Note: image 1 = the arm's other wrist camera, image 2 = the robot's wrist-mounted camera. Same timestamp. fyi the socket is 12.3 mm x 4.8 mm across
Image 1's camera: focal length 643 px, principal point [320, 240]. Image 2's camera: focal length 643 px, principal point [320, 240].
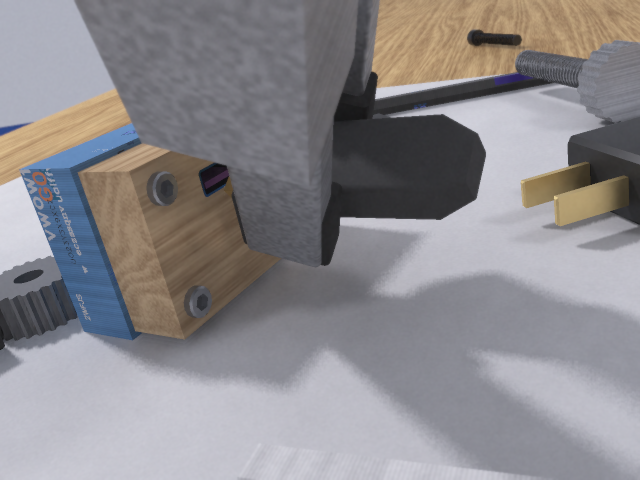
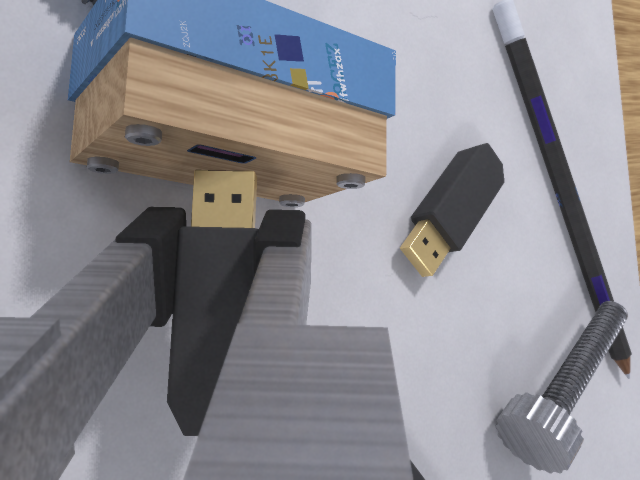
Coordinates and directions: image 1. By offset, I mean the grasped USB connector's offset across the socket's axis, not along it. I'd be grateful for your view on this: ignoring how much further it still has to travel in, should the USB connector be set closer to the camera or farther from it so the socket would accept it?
closer
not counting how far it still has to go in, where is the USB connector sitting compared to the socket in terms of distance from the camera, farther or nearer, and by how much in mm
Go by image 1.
farther, 1 mm
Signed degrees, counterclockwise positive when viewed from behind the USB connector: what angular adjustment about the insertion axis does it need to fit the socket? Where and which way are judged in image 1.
-36
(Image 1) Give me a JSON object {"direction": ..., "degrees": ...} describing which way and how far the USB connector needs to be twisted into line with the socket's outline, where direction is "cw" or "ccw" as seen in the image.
{"direction": "cw", "degrees": 36}
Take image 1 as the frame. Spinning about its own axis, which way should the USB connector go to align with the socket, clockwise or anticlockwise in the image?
It should go clockwise.
